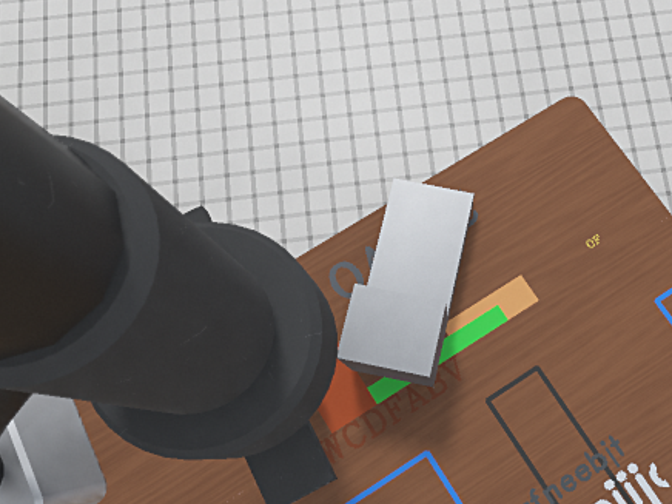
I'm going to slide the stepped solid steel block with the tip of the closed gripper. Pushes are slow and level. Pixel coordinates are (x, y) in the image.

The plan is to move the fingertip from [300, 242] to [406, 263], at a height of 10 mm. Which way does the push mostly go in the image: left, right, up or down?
right

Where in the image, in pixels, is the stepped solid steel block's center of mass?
[406, 301]

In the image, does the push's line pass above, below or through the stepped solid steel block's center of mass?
Above it

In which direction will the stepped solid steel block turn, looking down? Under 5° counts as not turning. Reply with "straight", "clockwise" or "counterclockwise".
clockwise
